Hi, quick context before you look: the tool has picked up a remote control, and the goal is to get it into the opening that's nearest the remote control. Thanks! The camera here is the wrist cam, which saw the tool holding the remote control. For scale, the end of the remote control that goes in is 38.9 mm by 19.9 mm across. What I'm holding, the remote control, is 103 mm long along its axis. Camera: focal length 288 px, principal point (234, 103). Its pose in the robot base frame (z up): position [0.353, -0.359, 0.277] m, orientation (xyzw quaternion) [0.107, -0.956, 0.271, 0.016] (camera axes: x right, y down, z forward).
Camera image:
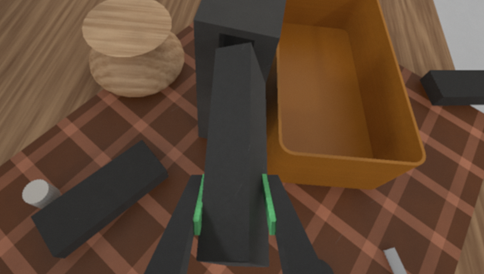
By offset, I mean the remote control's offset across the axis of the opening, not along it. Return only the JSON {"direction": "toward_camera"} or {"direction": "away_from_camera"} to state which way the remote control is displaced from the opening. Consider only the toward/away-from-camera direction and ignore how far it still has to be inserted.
{"direction": "toward_camera"}

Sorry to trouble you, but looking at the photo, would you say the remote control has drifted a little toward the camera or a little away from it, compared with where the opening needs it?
toward

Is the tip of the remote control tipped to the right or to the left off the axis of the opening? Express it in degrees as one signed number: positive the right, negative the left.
-9

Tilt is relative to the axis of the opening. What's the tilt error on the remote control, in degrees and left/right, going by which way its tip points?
9° left

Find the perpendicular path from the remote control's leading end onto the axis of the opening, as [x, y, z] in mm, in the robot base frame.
[6.8, 0.0, -8.4]

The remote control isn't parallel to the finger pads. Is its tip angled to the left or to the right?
right

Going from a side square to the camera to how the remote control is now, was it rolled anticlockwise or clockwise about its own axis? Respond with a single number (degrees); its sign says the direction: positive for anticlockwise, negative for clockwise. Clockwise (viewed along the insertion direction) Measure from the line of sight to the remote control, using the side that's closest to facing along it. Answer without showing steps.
16

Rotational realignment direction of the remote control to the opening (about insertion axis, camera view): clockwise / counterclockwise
clockwise

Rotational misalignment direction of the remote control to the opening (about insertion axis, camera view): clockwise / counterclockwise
counterclockwise

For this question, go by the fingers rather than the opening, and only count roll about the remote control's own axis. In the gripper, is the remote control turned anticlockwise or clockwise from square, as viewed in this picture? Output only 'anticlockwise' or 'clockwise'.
anticlockwise

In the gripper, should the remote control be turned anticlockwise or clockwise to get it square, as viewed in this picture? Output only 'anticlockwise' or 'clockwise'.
clockwise

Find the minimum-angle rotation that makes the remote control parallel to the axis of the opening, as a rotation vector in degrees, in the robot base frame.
[0, 0, -9]

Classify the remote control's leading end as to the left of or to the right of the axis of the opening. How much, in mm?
right, 6.2 mm

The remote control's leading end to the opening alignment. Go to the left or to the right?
left

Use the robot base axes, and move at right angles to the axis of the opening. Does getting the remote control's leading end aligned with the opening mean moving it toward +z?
no

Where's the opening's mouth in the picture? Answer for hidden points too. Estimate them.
(234, 59)

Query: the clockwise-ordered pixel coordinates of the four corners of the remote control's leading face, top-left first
(216, 48), (250, 42), (264, 82), (236, 86)

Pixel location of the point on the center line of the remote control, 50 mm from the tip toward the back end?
(240, 144)

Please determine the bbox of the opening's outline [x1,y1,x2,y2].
[216, 32, 254, 80]

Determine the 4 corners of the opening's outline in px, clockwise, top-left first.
(219, 32), (254, 40), (246, 80), (216, 74)

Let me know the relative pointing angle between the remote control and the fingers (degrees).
44°

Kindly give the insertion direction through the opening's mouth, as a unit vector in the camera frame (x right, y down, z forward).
[0.20, -0.83, 0.52]

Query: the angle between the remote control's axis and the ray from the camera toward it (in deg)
52°

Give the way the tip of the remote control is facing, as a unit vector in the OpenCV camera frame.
[0.04, -0.86, 0.51]

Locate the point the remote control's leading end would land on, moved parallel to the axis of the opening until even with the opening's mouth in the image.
(245, 52)

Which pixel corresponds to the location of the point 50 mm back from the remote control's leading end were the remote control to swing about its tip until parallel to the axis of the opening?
(224, 142)
